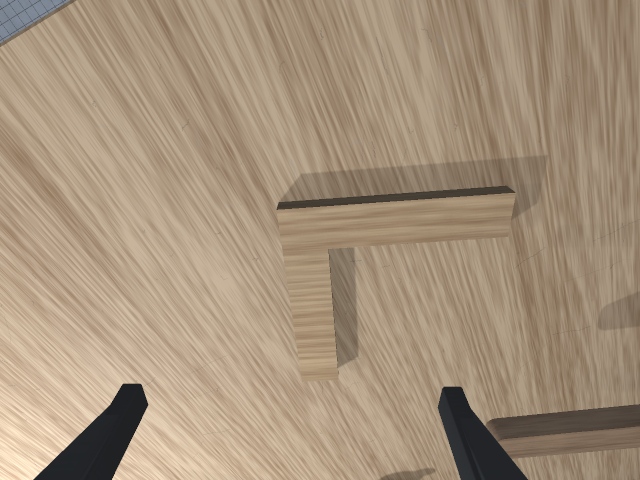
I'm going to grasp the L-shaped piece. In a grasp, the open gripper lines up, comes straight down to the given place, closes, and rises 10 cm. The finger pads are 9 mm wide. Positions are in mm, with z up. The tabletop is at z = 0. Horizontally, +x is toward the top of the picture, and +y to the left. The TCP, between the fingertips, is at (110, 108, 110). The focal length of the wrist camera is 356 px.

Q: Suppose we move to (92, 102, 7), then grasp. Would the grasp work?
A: Yes

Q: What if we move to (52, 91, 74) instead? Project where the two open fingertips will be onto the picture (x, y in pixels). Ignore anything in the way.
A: (232, 411) and (435, 413)

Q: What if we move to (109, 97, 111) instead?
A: (175, 399) and (469, 402)

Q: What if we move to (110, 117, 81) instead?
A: (155, 339) and (402, 341)

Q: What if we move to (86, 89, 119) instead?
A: (199, 458) and (487, 461)

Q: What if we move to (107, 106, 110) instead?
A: (153, 399) and (444, 402)

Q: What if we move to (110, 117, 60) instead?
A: (172, 308) and (393, 310)
